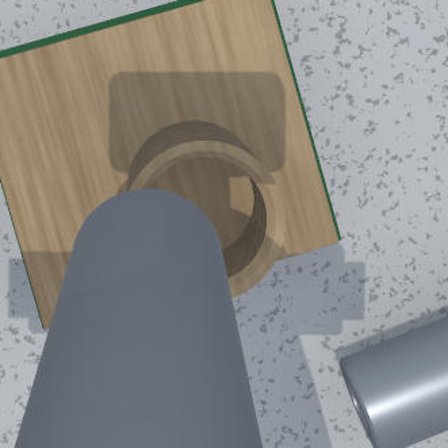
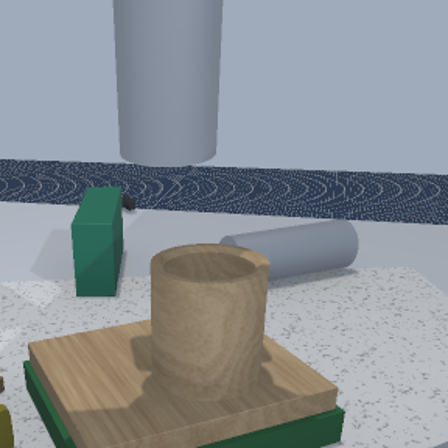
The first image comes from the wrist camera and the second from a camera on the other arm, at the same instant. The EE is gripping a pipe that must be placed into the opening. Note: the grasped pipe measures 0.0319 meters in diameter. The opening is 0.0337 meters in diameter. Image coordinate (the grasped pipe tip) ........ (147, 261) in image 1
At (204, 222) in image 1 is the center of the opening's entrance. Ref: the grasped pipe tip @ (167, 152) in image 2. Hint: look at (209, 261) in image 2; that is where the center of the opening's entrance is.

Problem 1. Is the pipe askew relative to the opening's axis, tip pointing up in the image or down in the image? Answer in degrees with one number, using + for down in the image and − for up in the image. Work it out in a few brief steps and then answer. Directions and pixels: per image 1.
Tip at (147, 261)
50 mm back along its center line: (141, 400)
If it were straight, that would be at (147, 364)
The difference has a component of 37.4 px down in the image
At about 6.83 px/mm, that's 37.4 / 6.83 = 5.5 mm
Its tail end leans asin(5.5 / 50) = 6° that way, so its tip points up in the image
Answer: -6

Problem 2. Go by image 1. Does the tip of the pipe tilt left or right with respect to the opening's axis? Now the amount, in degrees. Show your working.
Tip at (147, 261)
50 mm back along its center line: (141, 400)
If it were straight, that would be at (147, 364)
The difference has a component of 6.0 px left
At about 6.87 px/mm, that's 6.0 / 6.87 = 0.9 mm
Its tail end leans asin(0.9 / 50) = 1° that way, so its tip points right
Answer: 1° right

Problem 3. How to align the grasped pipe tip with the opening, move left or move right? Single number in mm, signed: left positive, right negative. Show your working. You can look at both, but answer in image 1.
Tip at (147, 261), opening at (204, 222)
Gap along the axis ≈ 38.2 mm
Pushed straight in, it lands at (147, 217)
Its miss has a component of 57.3 px left
Scale that way ≈ 3.81 px/mm
Offset = 57.3 / 3.81 = 15.0 mm
Answer: -15.0

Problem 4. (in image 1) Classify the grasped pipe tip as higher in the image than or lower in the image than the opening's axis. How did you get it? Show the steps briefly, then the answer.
Tip at (147, 261), opening at (204, 222)
Gap along the axis ≈ 38.2 mm
Pushed straight in, it lands at (147, 217)
Its miss has a component of 4.7 px up in the image
Scale that way ≈ 3.81 px/mm
Offset = 4.7 / 3.81 = 1.2 mm
Answer: Higher
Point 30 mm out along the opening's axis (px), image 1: (214, 255)
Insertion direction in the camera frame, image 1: [-0.04, -0.01, 1.00]
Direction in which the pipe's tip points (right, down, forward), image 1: [-0.02, -0.12, 0.99]
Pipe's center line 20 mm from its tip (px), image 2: (167, 86)
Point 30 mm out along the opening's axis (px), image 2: (212, 176)
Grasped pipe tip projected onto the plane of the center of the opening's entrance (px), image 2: (168, 263)

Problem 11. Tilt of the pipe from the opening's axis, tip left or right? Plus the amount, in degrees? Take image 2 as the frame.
0°

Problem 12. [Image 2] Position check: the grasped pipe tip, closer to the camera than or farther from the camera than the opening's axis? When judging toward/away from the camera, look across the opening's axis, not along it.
Closer
